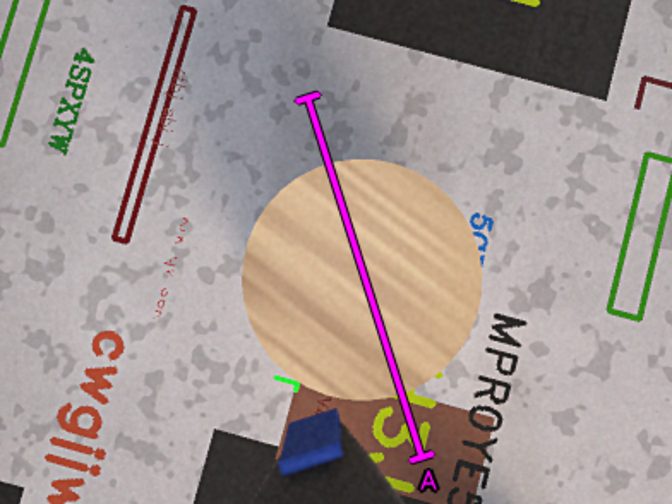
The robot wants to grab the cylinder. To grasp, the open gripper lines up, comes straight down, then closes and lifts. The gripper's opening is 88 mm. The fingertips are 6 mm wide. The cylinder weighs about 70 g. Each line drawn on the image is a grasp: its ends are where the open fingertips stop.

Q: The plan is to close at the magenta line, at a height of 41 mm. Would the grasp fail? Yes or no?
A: No
